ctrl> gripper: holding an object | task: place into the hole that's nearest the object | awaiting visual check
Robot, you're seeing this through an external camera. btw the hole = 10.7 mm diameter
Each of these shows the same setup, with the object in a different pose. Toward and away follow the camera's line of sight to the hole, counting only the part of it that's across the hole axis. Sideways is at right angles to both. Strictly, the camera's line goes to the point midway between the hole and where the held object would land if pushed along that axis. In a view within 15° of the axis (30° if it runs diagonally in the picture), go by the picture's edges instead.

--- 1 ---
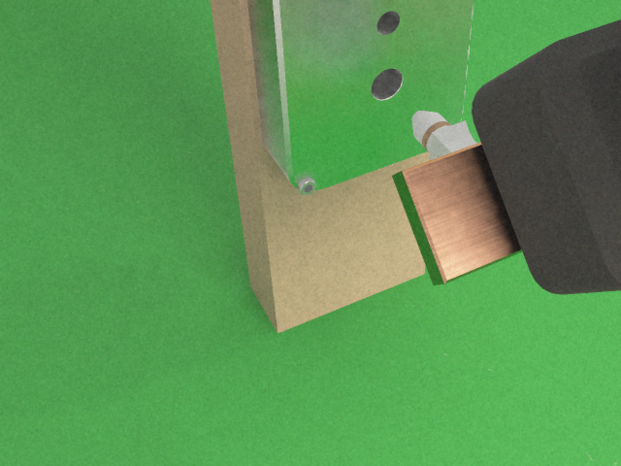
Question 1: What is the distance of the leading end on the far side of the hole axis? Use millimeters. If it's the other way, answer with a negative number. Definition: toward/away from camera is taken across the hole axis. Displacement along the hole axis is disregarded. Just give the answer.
0
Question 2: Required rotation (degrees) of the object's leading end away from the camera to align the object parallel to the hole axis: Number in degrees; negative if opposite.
0
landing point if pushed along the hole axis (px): [387, 84]
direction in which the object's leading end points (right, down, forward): [-0.43, -0.62, 0.65]

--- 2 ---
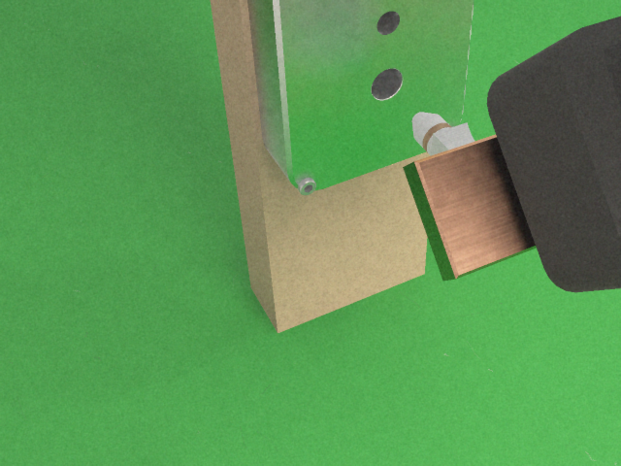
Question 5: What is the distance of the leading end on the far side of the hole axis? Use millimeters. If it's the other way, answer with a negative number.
-2
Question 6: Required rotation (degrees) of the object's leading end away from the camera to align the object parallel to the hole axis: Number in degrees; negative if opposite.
0
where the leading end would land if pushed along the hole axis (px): [382, 81]
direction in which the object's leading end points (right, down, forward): [-0.44, -0.62, 0.65]

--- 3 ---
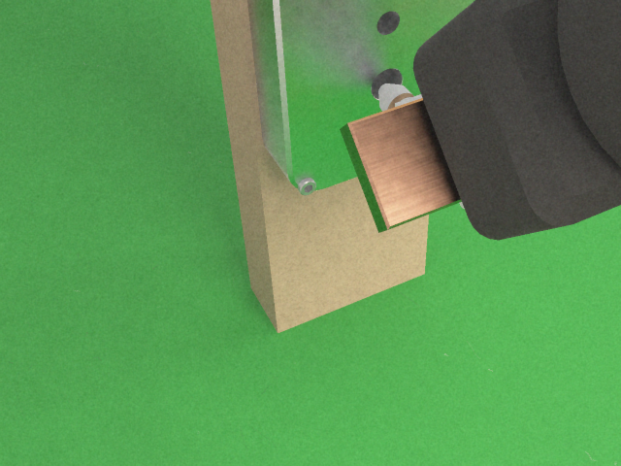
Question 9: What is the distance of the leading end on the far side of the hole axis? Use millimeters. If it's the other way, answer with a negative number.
-2
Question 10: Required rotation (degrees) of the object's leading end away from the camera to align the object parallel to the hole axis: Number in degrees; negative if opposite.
0
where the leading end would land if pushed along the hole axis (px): [380, 84]
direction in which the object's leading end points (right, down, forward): [-0.43, -0.62, 0.65]

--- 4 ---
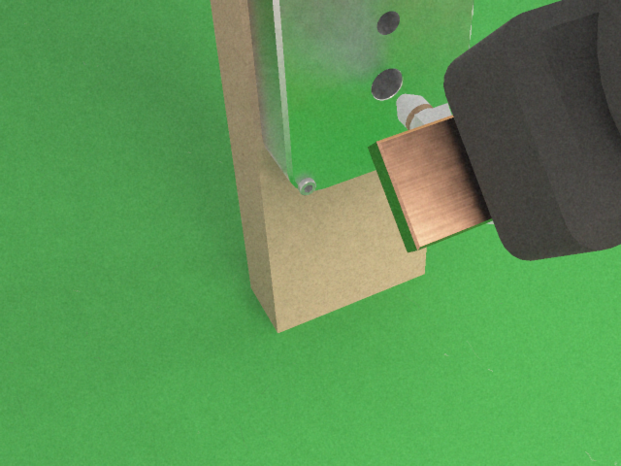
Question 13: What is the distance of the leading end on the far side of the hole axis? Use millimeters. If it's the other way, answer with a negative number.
0
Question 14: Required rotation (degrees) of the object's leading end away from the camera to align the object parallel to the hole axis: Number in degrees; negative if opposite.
0
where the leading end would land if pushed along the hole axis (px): [387, 84]
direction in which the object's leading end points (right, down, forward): [-0.43, -0.62, 0.65]

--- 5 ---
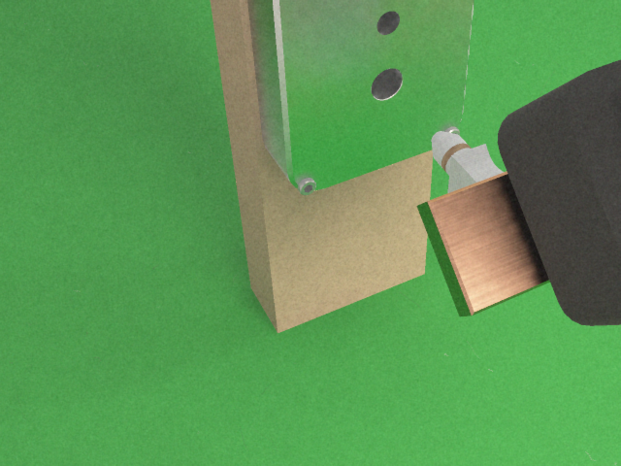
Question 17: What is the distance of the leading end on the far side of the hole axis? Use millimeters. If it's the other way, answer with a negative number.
+4
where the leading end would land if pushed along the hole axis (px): [393, 91]
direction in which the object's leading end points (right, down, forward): [-0.42, -0.63, 0.65]

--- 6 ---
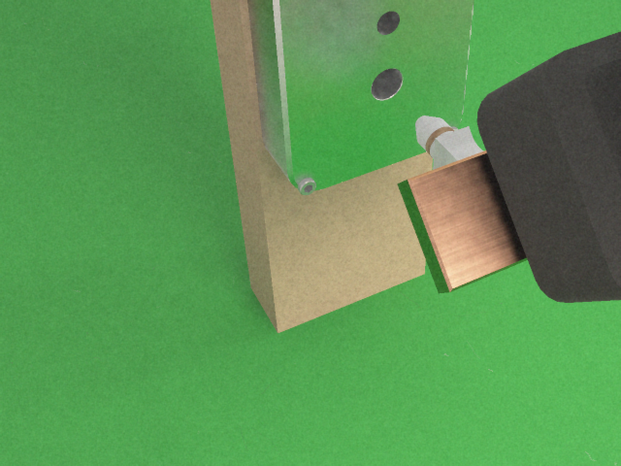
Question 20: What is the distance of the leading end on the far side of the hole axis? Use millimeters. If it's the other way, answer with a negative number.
+1
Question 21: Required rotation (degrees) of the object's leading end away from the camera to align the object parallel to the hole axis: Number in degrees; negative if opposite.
0
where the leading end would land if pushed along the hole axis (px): [388, 87]
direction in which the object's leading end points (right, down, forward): [-0.43, -0.62, 0.65]

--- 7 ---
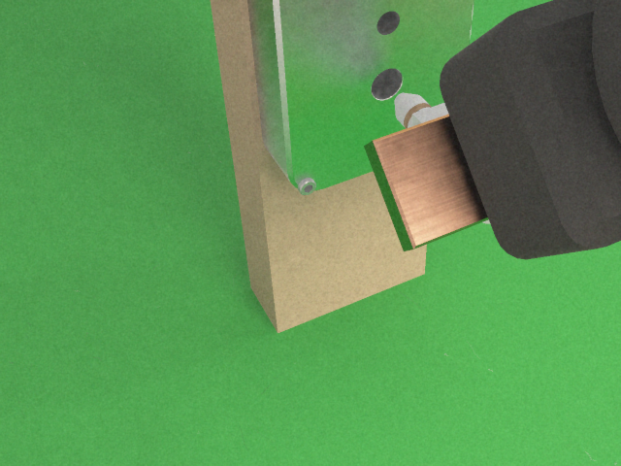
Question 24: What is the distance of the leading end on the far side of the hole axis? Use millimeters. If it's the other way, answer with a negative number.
0
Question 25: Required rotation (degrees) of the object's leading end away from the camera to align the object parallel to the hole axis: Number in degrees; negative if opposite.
0
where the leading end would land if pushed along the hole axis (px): [386, 84]
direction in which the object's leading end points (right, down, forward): [-0.43, -0.63, 0.65]

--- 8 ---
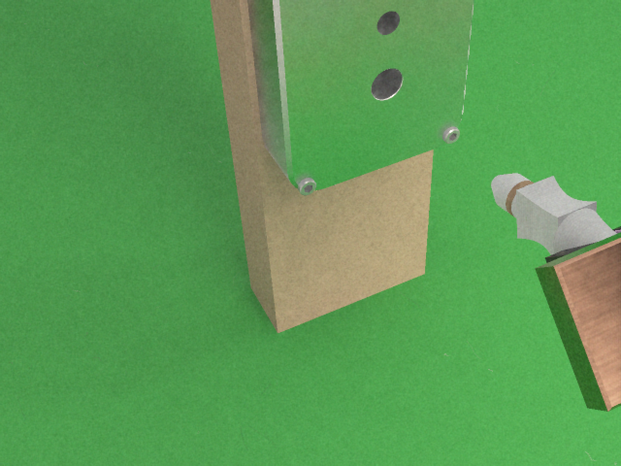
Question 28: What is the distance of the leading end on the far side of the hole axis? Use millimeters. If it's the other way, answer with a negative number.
-3
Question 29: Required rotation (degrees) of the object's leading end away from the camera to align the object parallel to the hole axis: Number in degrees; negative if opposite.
-11
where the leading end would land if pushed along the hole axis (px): [389, 73]
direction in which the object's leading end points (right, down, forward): [-0.42, -0.44, 0.80]
